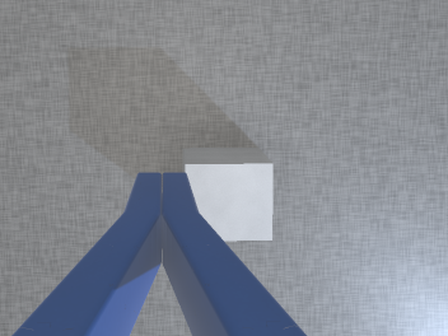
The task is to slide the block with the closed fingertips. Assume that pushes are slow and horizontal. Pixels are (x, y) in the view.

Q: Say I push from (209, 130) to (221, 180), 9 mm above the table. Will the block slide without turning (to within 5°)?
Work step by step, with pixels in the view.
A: In the view, it goes mostly down.
The center of mass is at (224, 191). Projected to the push's height, it's at (222, 185).
The push's line passes through the center of mass.
Pushing down, through the center of mass, slides it with almost no turn.
Answer: Yes.
